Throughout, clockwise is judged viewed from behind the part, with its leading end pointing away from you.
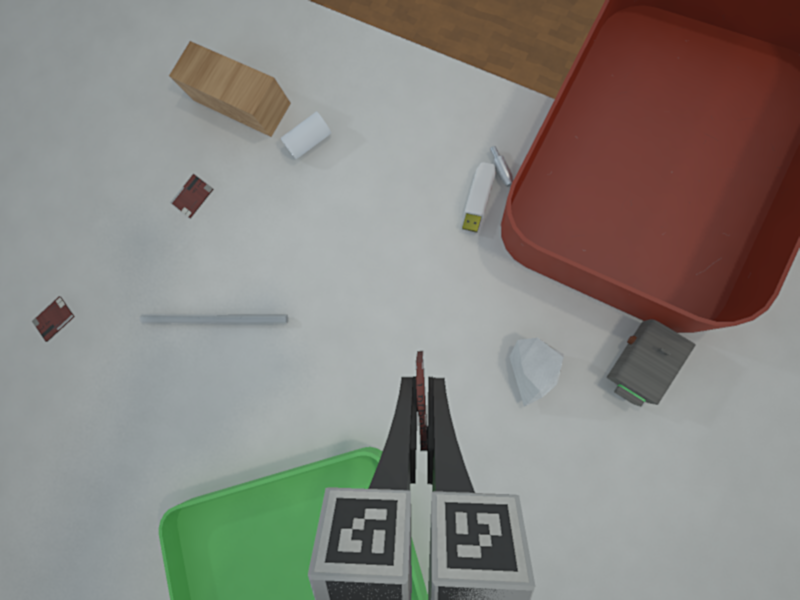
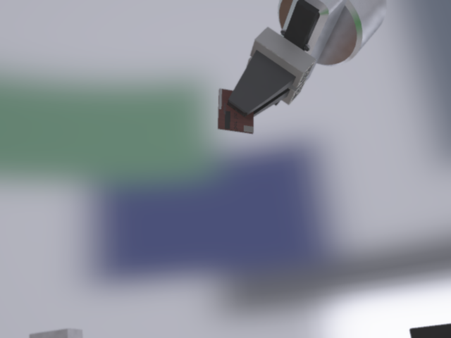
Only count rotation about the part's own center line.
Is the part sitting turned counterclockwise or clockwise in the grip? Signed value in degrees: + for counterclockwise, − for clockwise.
+3.9

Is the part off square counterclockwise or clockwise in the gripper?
counterclockwise

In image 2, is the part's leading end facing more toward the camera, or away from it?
toward

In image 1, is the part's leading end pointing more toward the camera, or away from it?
away
